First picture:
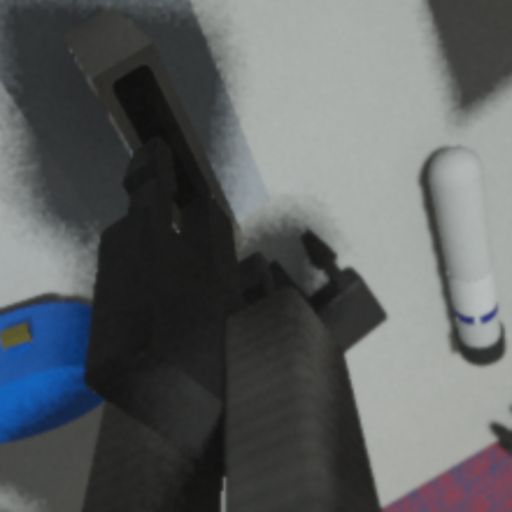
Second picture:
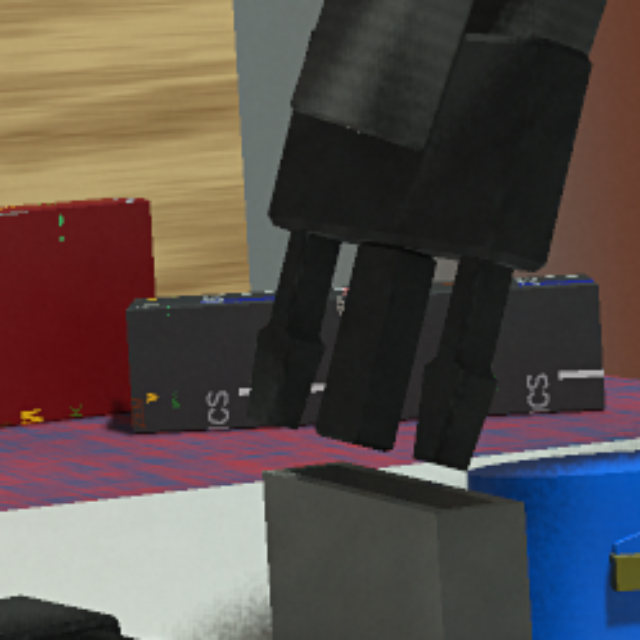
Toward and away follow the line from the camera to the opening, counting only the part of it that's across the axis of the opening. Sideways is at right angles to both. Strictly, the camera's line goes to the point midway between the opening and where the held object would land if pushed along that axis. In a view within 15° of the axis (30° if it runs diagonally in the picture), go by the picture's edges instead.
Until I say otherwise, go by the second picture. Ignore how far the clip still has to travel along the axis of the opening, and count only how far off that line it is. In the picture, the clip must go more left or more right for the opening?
More right
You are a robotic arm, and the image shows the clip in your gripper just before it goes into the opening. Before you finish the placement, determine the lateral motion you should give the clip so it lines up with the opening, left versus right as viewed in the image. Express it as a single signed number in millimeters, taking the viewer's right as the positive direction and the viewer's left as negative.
+3.2 mm
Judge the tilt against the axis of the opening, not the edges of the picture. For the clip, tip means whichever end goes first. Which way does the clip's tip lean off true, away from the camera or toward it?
Toward
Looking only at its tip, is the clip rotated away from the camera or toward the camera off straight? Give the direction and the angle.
Toward the camera, 8°
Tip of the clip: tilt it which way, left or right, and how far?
17° to the right
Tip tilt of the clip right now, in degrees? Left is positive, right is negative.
+17°
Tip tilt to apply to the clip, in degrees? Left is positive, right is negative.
-17°
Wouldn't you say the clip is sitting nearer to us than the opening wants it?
No
